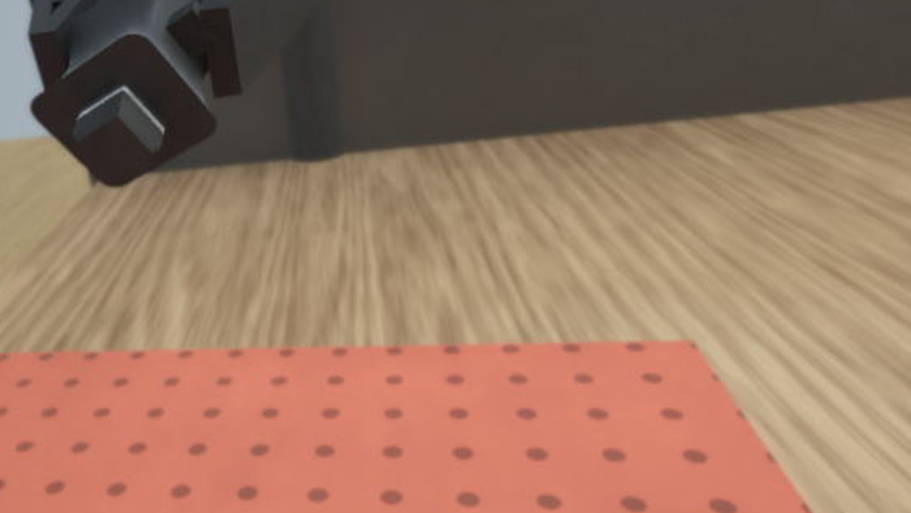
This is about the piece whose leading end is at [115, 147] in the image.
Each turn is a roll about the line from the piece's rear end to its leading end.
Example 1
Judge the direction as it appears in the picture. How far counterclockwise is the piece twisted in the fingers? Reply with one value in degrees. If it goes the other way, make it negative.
26
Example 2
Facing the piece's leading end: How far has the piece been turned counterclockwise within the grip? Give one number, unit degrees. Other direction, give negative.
26
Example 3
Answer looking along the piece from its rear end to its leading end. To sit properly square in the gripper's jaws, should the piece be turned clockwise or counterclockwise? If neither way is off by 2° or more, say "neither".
Counterclockwise
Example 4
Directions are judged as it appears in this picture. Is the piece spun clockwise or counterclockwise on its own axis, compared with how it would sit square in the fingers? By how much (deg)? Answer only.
Counterclockwise, 26°
